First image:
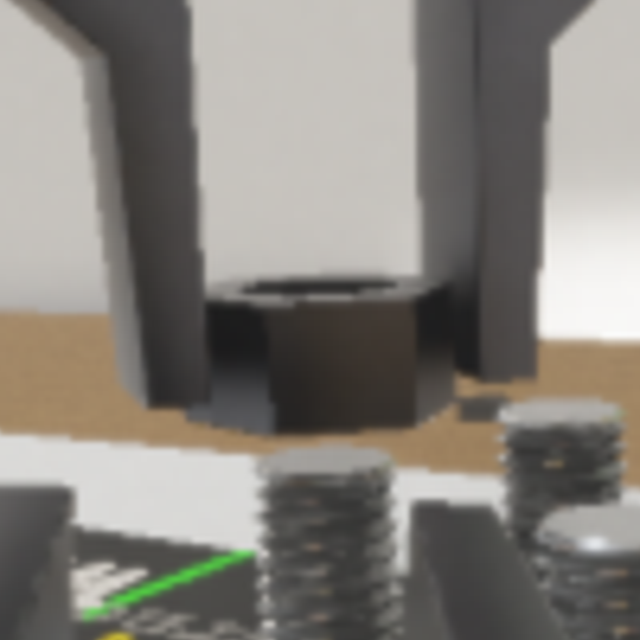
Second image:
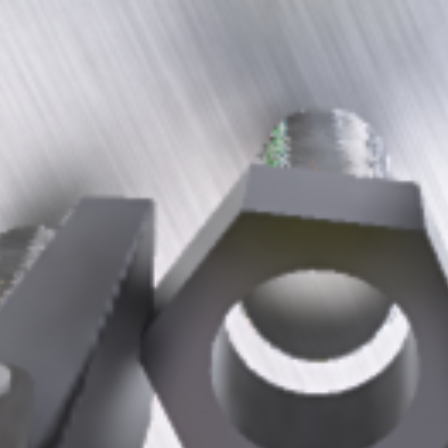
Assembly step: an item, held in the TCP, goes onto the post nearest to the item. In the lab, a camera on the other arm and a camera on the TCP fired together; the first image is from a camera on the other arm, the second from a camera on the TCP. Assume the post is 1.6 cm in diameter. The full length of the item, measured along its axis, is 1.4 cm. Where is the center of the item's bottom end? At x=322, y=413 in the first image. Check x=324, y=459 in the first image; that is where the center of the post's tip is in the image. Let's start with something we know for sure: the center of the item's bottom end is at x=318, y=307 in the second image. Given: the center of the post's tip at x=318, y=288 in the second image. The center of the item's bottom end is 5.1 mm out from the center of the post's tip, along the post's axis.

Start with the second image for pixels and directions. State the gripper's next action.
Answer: It's lined up and straight, so slide it straight on.

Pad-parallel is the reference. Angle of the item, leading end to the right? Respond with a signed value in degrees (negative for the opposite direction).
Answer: 0
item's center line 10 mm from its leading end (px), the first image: x=319, y=320
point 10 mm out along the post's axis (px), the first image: x=321, y=367
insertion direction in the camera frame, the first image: [0.03, 0.98, 0.20]
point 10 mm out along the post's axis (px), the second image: x=316, y=329
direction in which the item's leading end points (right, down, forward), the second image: [-0.06, -0.28, 0.96]
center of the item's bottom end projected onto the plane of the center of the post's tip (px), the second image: x=318, y=286
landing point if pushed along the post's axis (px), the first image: x=324, y=459

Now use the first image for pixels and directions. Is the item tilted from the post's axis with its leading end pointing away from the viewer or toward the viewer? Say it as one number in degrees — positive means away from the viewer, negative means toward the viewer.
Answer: 0
